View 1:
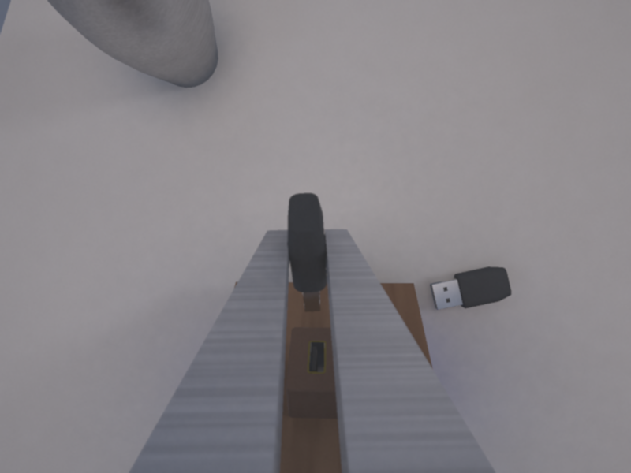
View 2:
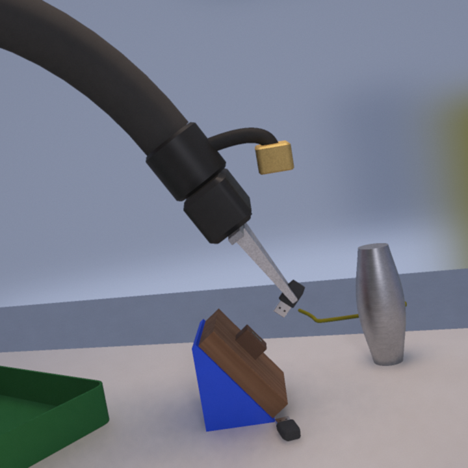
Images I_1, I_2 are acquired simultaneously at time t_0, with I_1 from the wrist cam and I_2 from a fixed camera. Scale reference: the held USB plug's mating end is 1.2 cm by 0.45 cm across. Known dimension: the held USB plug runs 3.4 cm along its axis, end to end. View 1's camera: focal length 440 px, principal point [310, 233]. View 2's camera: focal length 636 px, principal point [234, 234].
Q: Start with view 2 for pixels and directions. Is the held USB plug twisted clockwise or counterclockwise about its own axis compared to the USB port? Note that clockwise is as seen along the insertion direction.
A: counterclockwise

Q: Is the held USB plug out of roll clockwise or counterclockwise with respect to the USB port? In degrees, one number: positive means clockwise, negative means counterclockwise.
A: -3

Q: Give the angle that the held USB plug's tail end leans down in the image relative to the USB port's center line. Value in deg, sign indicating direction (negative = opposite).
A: -12

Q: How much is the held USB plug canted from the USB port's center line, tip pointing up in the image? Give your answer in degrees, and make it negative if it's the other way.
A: -12

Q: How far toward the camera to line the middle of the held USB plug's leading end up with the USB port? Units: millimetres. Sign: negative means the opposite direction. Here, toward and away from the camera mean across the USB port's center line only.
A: 0.5

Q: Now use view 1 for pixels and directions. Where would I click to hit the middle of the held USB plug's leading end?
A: [312, 294]

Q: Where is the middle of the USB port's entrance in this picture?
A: [316, 356]

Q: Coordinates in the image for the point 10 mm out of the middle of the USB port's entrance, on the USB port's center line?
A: [316, 336]

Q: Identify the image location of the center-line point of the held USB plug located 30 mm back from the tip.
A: [305, 223]

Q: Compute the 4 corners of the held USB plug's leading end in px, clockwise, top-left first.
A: [304, 278], [319, 277], [320, 311], [304, 312]

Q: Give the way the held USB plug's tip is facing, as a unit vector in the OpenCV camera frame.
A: [0.06, 0.68, 0.73]

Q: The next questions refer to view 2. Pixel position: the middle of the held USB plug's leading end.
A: [278, 313]

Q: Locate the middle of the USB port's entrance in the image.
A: [256, 336]

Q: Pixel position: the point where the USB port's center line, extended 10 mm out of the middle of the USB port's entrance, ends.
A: [264, 329]

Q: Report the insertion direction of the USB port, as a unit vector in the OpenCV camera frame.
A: [-0.71, 0.70, 0.11]

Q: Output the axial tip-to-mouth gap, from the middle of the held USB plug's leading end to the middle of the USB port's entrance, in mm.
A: 29.1 mm

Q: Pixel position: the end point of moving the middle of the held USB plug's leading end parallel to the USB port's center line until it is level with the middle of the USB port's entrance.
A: [256, 335]

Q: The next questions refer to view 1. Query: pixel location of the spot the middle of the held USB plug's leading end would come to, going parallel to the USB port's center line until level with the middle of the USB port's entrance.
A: [314, 359]

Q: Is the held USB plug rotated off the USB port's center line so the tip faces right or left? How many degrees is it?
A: right, 2 degrees
